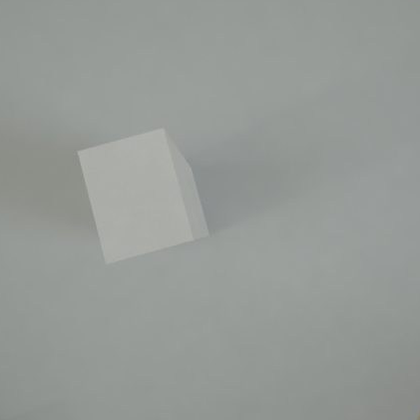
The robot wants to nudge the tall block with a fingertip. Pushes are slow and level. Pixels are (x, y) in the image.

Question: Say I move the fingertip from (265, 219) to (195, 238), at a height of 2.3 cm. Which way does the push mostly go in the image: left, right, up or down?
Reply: left

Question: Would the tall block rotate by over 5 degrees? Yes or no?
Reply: Yes
